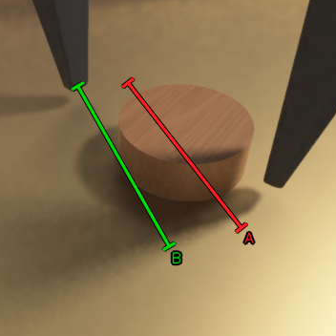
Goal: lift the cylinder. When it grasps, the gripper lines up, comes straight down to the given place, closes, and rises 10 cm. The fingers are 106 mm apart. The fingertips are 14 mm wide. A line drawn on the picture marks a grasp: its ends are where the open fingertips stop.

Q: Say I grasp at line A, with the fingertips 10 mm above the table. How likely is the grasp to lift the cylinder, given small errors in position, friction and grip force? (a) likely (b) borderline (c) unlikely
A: a
